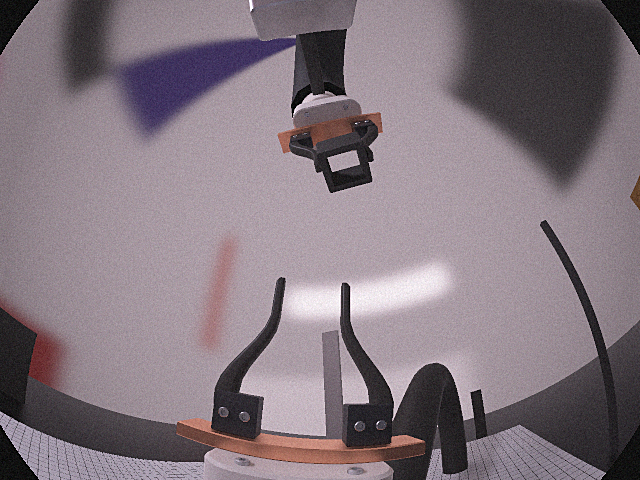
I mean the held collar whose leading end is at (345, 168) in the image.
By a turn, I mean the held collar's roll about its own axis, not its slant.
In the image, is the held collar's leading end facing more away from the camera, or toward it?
toward
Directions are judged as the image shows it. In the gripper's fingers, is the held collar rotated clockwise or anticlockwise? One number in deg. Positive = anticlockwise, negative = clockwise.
6
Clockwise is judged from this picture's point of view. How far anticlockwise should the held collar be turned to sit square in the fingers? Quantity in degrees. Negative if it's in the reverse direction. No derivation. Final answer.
-6
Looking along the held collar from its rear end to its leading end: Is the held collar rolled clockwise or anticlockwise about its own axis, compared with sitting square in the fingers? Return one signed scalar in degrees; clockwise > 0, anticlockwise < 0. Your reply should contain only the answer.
6
